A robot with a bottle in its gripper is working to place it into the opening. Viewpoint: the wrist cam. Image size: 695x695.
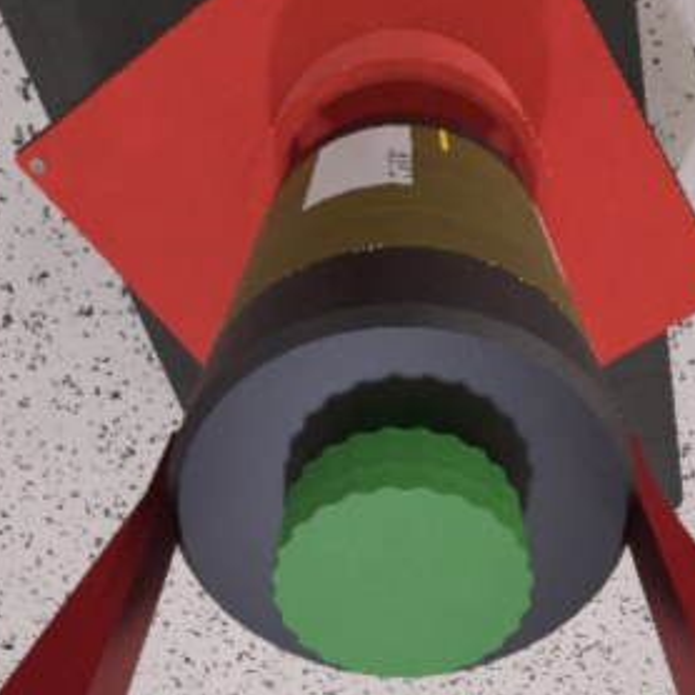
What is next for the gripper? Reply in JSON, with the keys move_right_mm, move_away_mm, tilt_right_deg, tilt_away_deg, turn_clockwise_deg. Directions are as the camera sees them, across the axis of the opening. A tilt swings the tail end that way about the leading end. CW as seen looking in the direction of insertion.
{"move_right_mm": -0.3, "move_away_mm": 0.0, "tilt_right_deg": 0, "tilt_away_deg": 0, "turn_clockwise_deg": 0}

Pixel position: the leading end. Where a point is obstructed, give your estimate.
[402, 248]

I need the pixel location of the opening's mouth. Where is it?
[401, 218]

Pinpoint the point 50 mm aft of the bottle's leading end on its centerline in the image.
[402, 348]

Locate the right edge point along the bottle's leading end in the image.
[528, 248]

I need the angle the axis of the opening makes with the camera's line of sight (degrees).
19°

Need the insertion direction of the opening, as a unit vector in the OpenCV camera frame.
[0.00, -0.53, 0.85]

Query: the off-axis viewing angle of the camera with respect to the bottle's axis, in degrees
21°

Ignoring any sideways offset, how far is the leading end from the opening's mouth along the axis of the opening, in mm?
20.6 mm

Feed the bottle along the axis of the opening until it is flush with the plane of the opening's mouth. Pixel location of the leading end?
[402, 217]

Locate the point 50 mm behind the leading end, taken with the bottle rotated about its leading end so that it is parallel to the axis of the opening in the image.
[402, 348]
